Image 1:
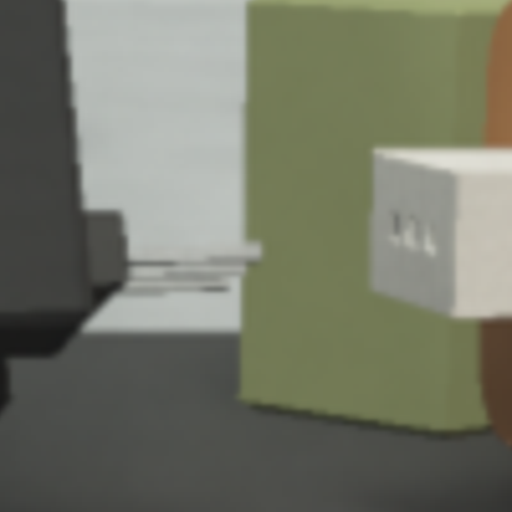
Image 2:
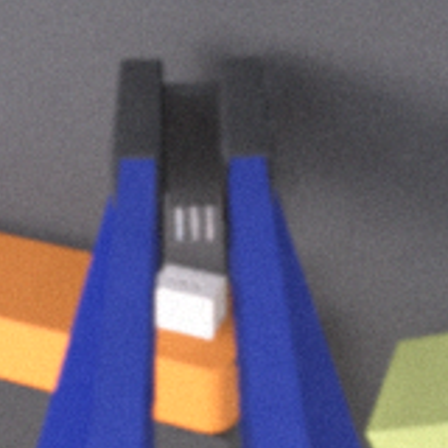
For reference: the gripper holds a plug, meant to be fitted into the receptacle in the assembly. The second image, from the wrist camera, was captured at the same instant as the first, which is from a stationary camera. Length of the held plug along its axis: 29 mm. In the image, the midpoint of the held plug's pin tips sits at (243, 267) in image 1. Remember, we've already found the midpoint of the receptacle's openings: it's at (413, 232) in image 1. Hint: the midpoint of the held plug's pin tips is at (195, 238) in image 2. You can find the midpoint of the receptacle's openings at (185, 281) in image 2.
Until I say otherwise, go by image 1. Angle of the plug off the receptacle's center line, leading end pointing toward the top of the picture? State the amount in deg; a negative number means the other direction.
1

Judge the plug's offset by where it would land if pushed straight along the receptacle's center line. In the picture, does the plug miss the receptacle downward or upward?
It misses downward in the picture.

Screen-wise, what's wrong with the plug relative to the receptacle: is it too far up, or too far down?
It's too far down on the screen.

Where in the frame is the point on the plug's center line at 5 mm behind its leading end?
(145, 270)

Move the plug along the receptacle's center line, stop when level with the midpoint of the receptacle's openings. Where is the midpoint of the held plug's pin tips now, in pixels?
(403, 264)

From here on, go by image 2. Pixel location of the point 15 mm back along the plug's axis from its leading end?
(192, 161)

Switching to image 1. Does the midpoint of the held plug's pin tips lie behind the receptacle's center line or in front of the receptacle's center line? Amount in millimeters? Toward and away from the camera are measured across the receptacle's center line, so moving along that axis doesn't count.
1.4 mm behind

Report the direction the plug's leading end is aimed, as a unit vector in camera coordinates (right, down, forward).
[0.95, -0.07, 0.31]

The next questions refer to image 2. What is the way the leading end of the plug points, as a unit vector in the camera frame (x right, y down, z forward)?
[0.02, 0.87, 0.49]

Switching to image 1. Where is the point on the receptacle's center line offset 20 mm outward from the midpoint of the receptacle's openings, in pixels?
(20, 238)

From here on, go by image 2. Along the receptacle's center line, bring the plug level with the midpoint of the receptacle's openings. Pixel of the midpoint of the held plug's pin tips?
(195, 277)

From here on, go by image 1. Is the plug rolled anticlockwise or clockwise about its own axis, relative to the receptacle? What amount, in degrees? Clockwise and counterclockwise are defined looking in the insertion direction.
22° anticlockwise

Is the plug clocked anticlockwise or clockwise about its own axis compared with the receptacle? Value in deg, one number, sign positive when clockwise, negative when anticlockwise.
-22
